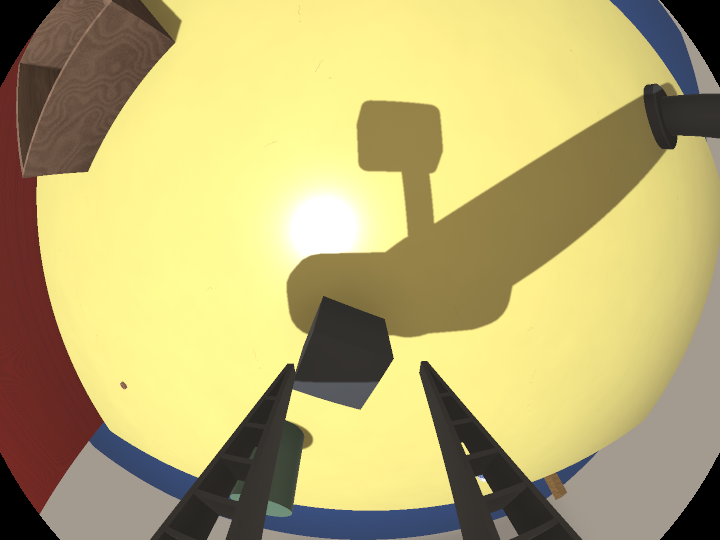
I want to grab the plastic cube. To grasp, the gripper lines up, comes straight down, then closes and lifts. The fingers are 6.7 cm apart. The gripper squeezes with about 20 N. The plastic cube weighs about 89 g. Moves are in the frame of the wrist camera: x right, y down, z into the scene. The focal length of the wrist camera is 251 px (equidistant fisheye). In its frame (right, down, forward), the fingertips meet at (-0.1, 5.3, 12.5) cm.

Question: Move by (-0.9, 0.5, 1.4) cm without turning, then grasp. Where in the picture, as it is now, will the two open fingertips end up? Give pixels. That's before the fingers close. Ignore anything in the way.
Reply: (286, 366) and (399, 366)

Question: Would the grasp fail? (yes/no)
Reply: no
